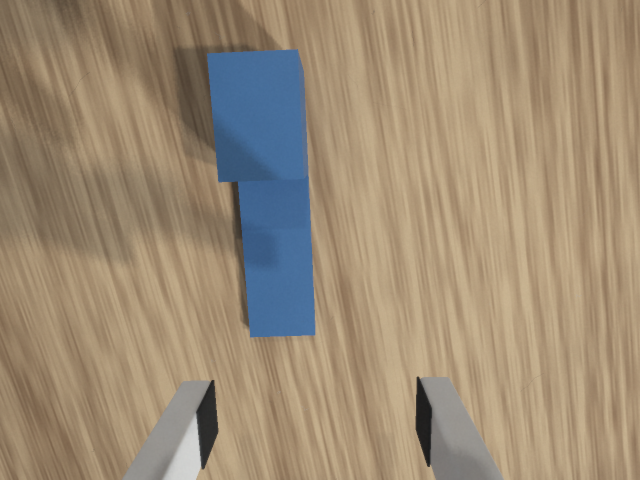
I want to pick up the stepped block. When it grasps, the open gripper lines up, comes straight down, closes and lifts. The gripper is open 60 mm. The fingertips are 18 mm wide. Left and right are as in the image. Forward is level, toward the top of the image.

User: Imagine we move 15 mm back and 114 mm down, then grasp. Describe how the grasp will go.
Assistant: A finger hits the stepped block on the way in.

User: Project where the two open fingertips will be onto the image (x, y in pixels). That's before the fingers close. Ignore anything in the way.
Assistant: (268, 313) and (373, 311)

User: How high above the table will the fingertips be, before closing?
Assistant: 3 mm

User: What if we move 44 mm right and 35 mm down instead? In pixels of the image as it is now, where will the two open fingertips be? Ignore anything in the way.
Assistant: (354, 353) and (513, 350)

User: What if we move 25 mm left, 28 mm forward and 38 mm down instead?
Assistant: (172, 278) and (332, 275)
